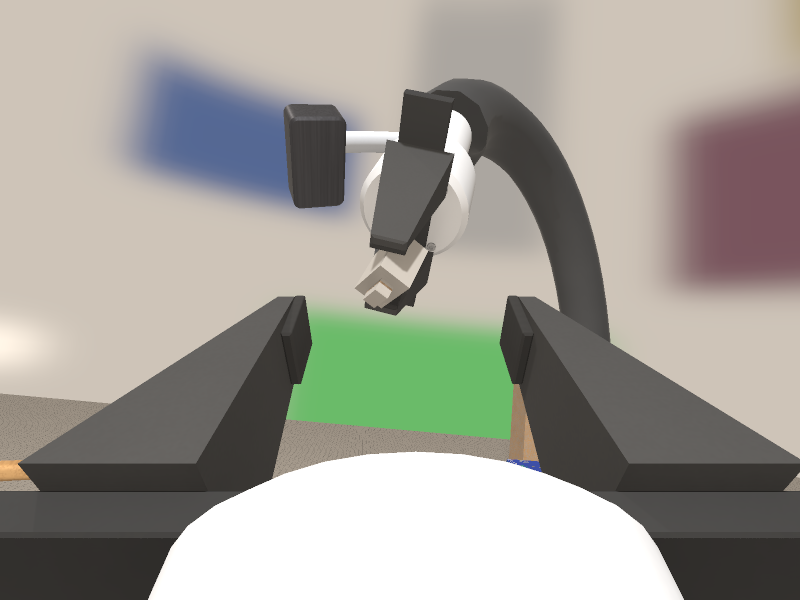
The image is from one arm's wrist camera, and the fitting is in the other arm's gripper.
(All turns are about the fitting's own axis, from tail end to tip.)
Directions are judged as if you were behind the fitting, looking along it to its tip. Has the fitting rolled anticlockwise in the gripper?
Yes
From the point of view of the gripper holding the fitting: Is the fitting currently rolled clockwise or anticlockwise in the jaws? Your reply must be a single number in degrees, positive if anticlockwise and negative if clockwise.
+31
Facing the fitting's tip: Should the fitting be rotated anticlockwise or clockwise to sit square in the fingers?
Anticlockwise
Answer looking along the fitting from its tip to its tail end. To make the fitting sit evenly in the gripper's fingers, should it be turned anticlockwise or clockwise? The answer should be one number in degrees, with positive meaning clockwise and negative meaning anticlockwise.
-31
